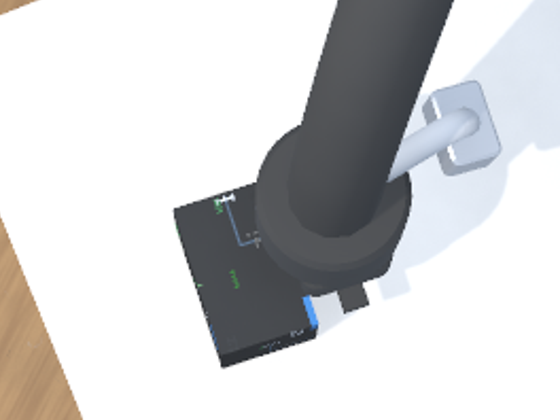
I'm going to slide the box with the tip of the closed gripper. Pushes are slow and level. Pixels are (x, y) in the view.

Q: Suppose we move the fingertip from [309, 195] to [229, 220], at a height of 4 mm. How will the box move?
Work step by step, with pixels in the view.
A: In the view, it goes mostly left.
The center of mass is at [245, 274]. Projected to the push's height, it's at [245, 282].
The push's line passes above the center of mass.
Pushing left, above the center of mass, turns it counterclockwise.
Answer: It slides, and turns counterclockwise by about 25° (seen from above).
